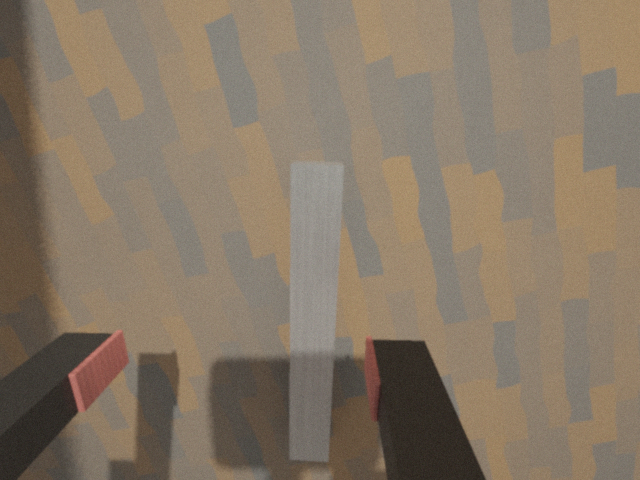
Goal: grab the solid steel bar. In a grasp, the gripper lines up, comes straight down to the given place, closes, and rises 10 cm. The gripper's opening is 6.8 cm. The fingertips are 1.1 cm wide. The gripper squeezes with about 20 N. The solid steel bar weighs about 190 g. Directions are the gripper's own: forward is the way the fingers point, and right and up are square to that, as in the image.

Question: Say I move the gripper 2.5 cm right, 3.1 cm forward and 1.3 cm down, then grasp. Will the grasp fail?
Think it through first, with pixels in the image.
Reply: Open fingertips: (244, 328) and (423, 332)
Their height above the table: 0.6 cm
Way in: clear.
The fingers overlap it by 0.7 cm from their tips.
Width at the pads: 1.6 cm
Once gripped, the pads press on it head-on.
Weight: about 190 g
Center of mass: (313, 326), 0.2 cm horizontally from the middle of where it's gripped
The pads can hold that.
Answer: No
